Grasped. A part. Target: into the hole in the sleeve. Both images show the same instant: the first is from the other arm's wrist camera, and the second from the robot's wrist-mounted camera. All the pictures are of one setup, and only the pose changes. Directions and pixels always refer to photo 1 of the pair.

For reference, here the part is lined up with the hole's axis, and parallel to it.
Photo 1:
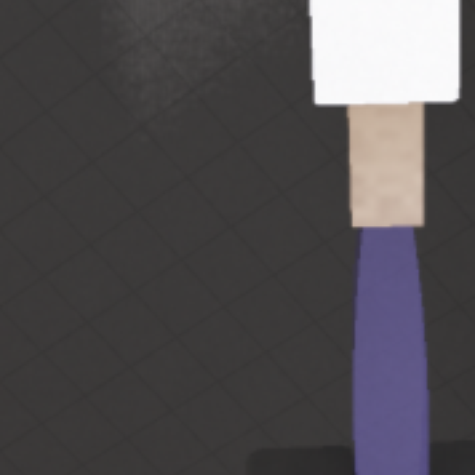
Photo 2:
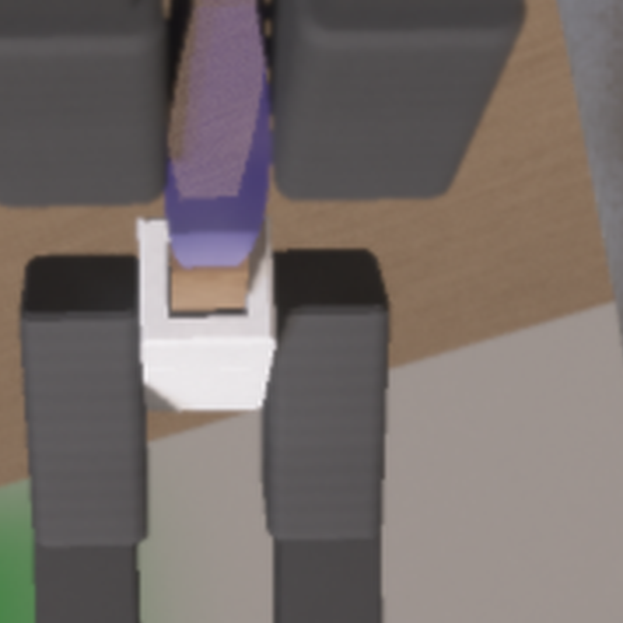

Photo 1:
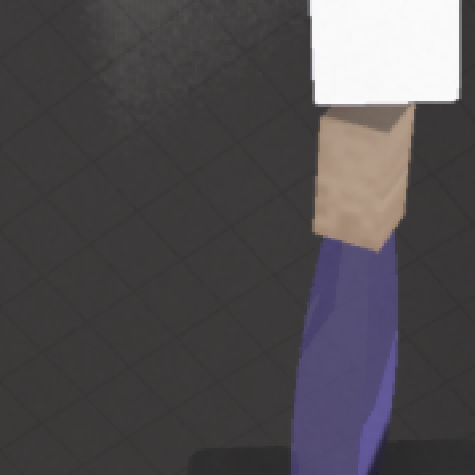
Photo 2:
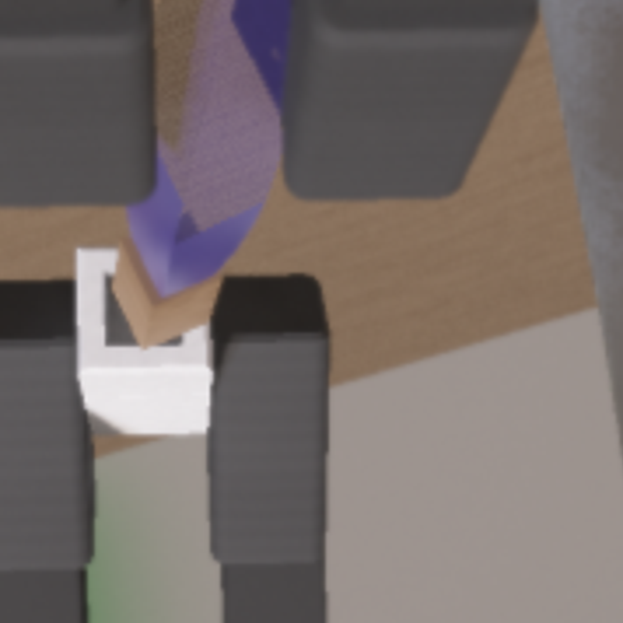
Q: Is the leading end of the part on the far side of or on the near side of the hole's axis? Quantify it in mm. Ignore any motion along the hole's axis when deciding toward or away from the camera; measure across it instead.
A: 0.6 mm to the near side
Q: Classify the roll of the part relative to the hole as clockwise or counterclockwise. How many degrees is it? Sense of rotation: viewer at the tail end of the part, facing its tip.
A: 24 degrees counterclockwise
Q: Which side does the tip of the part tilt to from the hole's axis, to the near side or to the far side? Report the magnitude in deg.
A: 4 degrees to the near side
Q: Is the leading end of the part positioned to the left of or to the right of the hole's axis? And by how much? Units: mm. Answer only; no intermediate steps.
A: 1.2 mm left
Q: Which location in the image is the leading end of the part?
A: (368, 108)
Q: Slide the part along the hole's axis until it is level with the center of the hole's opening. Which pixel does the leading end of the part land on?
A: (367, 79)

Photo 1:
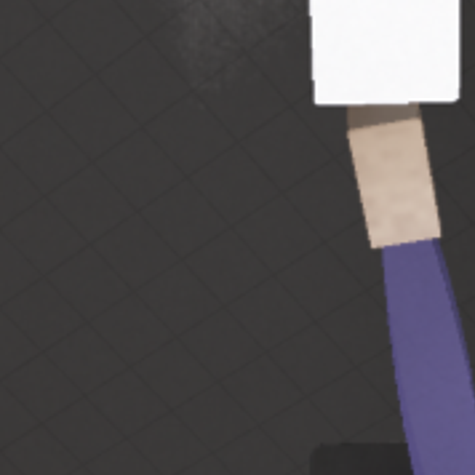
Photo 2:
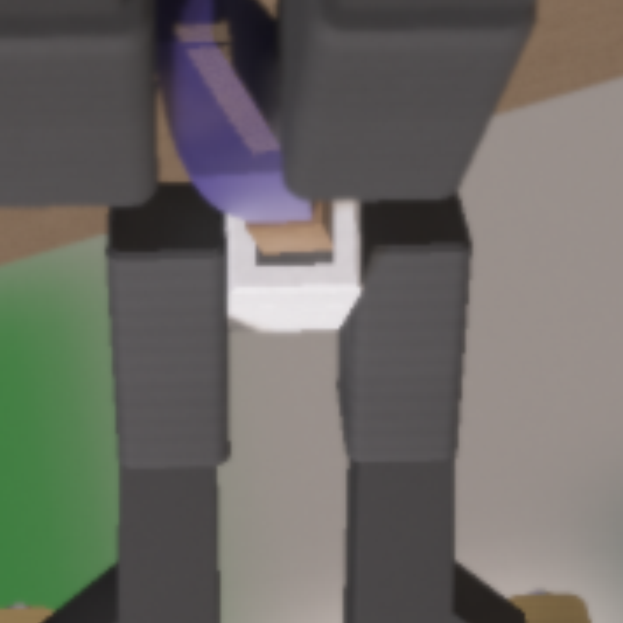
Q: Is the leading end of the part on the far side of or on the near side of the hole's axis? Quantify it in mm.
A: 0.2 mm to the far side
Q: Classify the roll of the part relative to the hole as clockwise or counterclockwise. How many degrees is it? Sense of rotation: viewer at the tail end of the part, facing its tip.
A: 0 degrees
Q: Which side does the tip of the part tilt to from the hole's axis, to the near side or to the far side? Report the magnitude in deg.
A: 1 degree to the near side
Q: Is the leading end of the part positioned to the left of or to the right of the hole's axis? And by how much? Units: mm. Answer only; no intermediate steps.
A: 0.2 mm left
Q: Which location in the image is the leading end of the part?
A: (382, 107)
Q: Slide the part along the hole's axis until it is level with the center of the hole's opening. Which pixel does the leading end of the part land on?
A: (381, 73)

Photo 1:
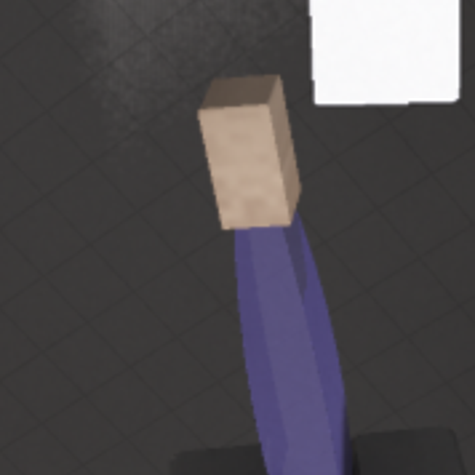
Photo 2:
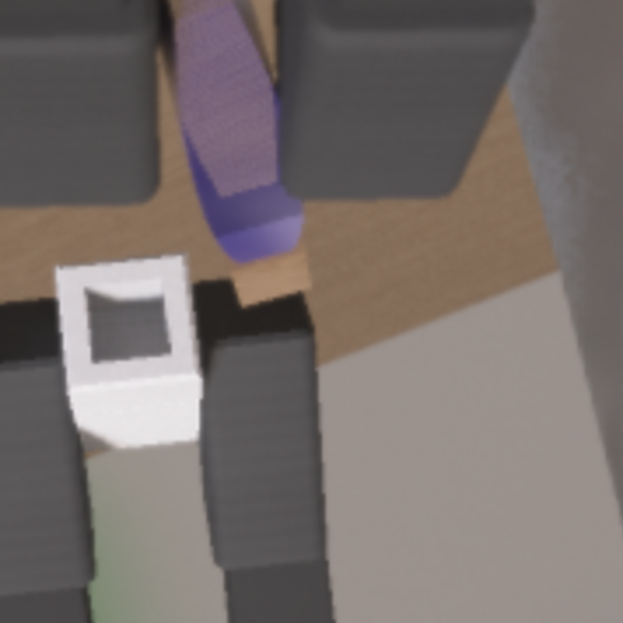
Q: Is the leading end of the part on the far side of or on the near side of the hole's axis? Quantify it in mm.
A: 2.8 mm to the far side
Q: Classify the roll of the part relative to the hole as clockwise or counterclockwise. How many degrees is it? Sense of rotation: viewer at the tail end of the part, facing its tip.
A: 8 degrees counterclockwise
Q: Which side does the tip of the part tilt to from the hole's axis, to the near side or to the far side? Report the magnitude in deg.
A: 1 degree to the far side
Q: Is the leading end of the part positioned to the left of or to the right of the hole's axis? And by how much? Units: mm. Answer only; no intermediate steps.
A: 10.5 mm left
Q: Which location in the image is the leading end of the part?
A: (239, 91)
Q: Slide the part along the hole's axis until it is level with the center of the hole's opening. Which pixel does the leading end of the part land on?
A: (237, 64)
